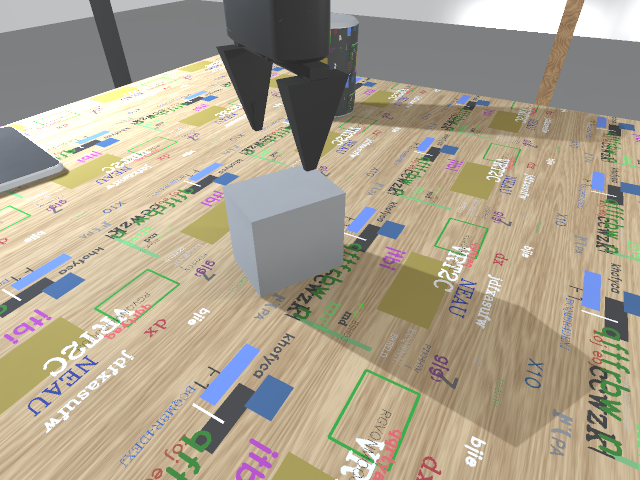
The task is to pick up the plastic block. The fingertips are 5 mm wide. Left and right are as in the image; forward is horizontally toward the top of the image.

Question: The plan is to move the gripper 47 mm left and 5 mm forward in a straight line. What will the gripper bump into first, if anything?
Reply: Nothing
